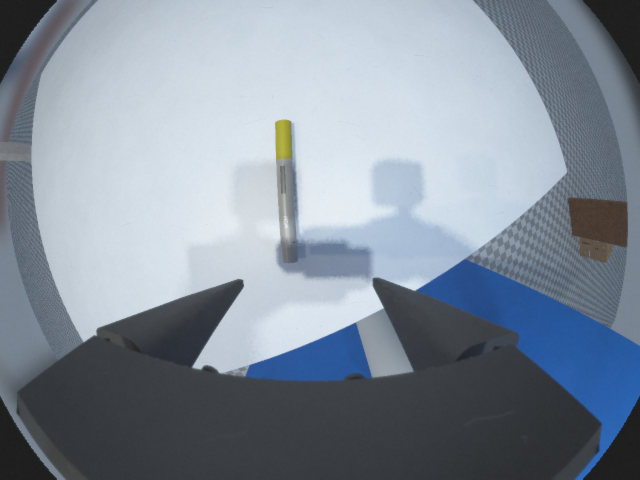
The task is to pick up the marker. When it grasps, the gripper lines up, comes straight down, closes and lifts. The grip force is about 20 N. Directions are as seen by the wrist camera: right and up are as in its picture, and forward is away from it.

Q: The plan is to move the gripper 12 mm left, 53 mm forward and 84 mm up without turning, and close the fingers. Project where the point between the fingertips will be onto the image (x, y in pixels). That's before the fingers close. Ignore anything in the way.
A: [297, 184]

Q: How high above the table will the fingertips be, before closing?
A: 8 mm

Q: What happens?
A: It's held firmly, and lifts cleanly.
